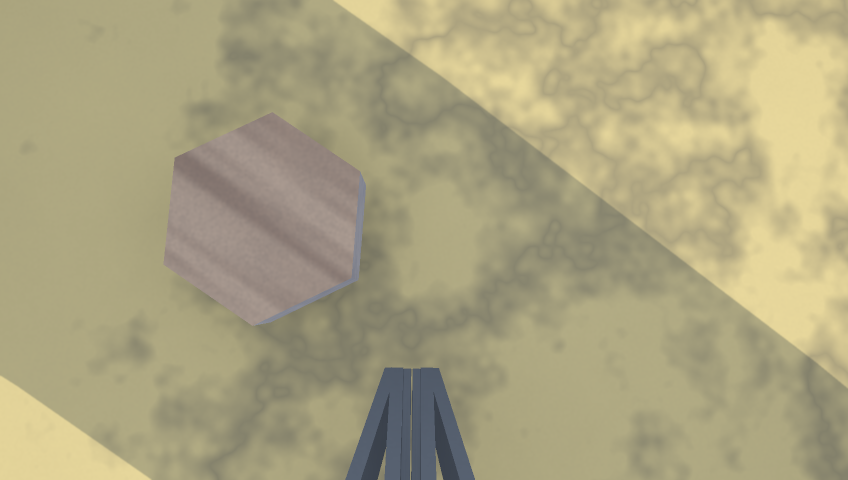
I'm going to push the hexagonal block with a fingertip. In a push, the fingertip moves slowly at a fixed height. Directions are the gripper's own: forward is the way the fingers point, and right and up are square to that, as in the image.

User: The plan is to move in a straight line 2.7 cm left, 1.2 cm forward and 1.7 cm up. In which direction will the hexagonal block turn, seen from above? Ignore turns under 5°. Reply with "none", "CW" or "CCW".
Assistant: CW

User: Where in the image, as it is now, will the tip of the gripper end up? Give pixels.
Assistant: [258, 259]

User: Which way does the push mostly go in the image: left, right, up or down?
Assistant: left

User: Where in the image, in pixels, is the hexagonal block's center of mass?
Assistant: [271, 222]

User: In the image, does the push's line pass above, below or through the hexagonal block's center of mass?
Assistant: Below it

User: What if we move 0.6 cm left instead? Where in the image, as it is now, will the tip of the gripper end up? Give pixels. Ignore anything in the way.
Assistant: [375, 386]
